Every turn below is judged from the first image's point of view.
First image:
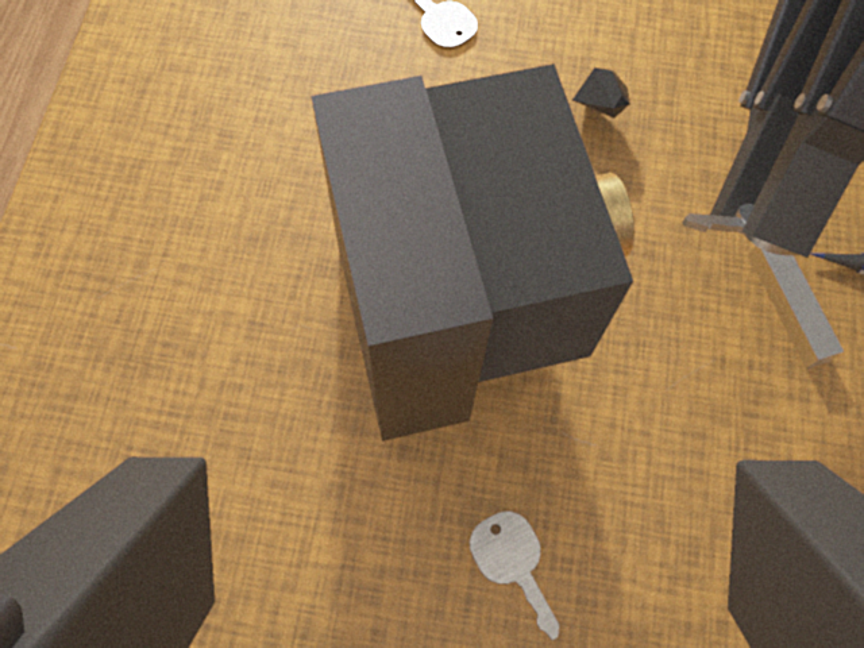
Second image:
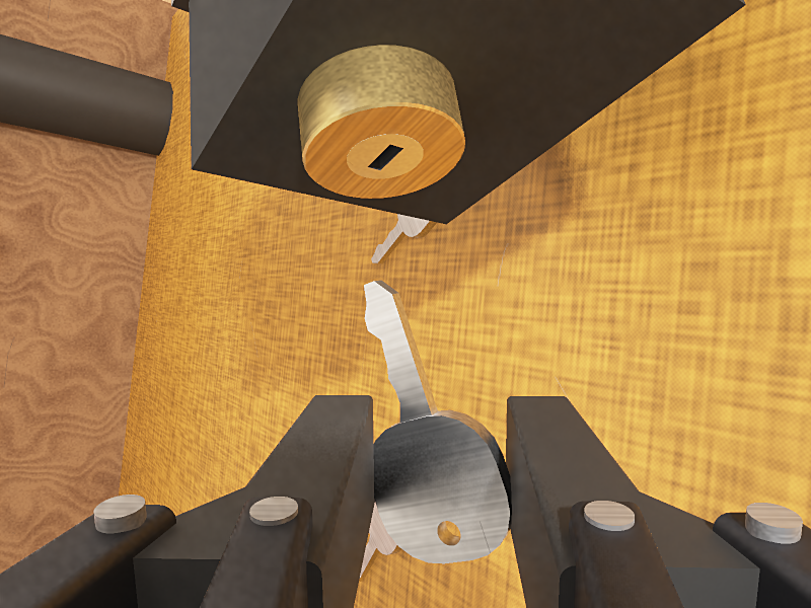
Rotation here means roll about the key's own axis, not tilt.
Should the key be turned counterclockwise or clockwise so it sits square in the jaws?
Counterclockwise
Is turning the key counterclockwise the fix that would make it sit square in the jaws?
Yes
